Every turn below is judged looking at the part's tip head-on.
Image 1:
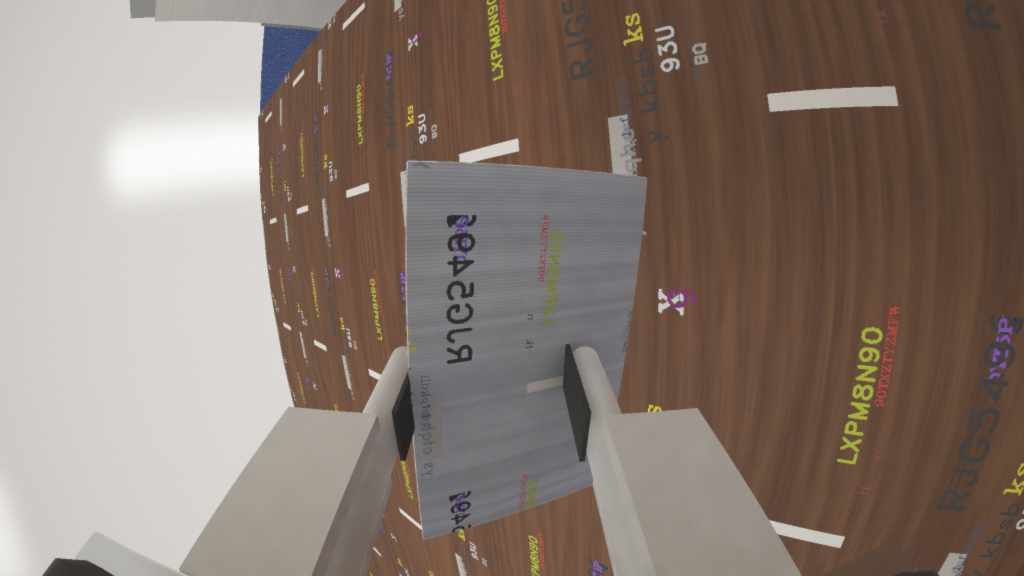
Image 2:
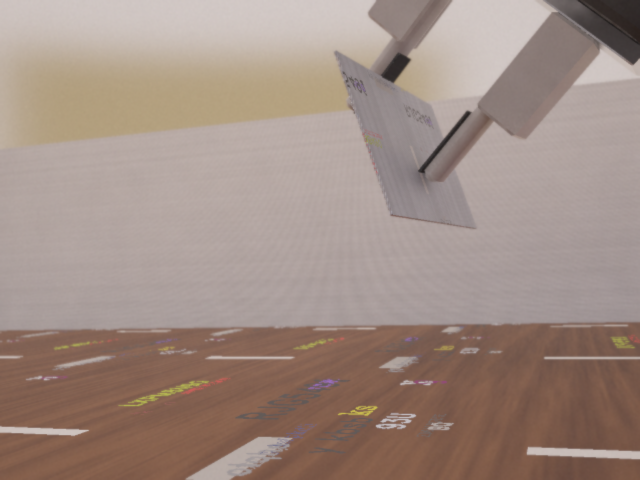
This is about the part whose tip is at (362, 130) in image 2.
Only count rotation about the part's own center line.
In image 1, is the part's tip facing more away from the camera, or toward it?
away

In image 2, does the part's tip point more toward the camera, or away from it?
toward

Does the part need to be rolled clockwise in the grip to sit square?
no

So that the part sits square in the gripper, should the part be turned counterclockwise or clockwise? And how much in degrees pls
27° counterclockwise
